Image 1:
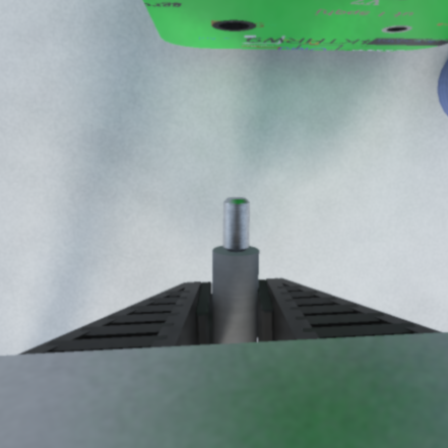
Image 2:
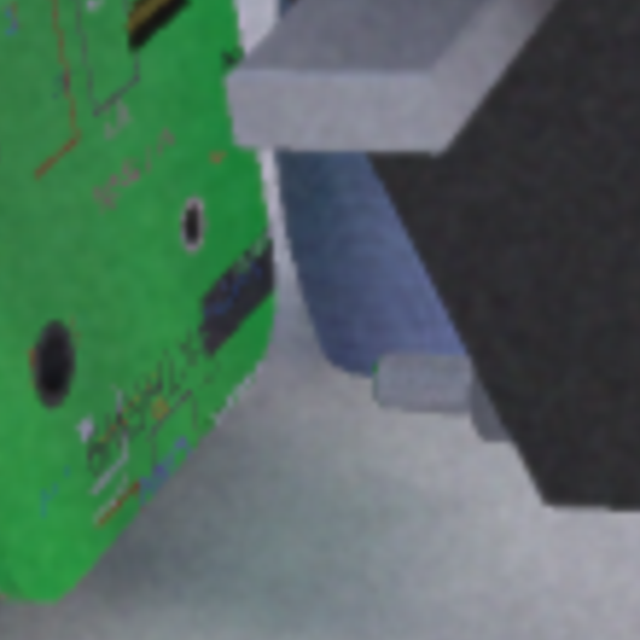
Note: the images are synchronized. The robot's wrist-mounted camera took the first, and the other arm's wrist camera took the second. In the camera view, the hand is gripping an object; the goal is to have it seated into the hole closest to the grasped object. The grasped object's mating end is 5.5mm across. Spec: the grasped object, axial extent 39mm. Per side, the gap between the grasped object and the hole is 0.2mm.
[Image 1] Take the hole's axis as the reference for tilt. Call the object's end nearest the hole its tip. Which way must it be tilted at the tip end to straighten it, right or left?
left
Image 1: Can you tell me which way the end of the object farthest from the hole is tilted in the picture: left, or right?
Left
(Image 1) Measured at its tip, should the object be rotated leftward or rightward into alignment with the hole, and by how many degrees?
Leftward, 2°
